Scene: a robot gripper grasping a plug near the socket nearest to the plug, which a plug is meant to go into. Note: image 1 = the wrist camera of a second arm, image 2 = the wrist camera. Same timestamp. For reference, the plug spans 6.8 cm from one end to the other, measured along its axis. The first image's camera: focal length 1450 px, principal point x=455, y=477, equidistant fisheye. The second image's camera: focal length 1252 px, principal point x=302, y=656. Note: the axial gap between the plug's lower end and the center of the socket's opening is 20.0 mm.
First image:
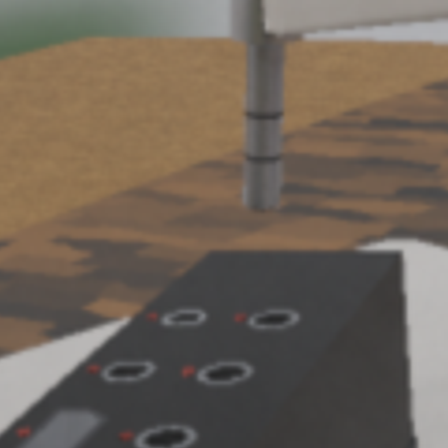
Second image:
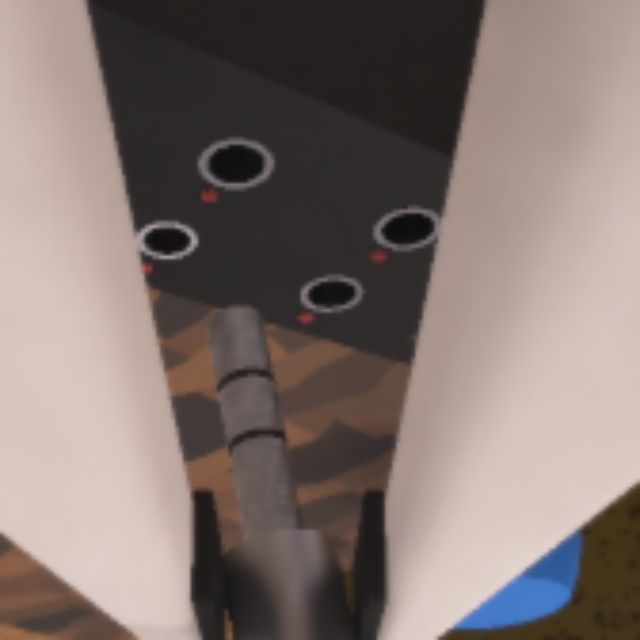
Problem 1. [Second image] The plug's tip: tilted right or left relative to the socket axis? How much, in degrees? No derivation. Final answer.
6° left
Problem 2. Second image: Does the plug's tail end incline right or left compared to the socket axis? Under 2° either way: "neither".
right
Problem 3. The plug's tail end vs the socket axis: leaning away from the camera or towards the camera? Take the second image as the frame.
towards
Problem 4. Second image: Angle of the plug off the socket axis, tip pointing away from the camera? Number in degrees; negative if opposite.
5
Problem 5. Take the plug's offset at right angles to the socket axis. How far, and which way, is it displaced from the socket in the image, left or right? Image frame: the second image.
1.3 mm left
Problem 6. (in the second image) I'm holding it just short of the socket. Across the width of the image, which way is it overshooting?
To the left.
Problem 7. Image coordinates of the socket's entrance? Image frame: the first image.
x=273, y=319
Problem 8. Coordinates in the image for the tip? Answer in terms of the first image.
x=261, y=207
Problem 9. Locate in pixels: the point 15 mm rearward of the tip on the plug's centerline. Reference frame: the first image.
x=263, y=123
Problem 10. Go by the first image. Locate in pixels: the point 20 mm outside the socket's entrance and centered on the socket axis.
x=263, y=209
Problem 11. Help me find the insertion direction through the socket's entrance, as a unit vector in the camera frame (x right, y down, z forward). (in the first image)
[0.04, 0.90, 0.43]
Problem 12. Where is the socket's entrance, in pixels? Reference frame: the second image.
x=236, y=164
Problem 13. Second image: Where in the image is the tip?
x=233, y=316
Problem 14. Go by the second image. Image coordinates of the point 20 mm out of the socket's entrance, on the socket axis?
x=245, y=316
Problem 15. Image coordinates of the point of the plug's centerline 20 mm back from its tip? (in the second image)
x=262, y=472
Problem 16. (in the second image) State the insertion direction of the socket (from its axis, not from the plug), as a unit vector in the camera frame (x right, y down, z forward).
[-0.07, -0.96, 0.28]
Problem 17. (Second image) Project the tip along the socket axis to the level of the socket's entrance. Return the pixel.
x=224, y=165
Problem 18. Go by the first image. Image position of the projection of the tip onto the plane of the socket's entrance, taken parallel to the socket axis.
x=271, y=317
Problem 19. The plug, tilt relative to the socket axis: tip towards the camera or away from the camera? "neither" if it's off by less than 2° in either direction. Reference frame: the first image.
away
